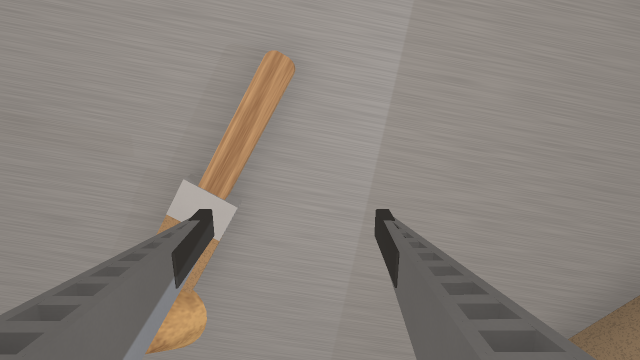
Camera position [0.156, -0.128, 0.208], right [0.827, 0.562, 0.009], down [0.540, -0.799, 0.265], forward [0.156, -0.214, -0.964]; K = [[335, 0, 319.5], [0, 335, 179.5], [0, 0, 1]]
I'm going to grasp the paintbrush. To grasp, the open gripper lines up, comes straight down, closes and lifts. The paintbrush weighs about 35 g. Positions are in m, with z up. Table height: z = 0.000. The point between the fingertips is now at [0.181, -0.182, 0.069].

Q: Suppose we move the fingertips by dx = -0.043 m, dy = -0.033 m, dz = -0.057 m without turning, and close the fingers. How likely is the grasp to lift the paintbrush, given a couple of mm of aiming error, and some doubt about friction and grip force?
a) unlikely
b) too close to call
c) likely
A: b
